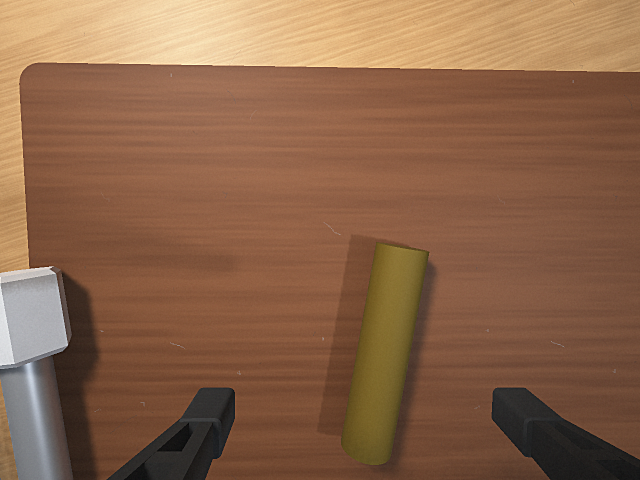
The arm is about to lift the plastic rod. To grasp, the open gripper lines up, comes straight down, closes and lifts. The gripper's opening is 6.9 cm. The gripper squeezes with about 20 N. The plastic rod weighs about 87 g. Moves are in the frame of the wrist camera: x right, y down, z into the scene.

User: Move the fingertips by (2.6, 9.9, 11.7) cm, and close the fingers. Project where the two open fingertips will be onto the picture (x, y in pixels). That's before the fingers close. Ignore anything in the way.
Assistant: (326, 478) and (440, 477)

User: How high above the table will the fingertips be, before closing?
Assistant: 2.3 cm

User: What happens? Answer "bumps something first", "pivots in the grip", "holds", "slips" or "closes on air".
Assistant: closes on air
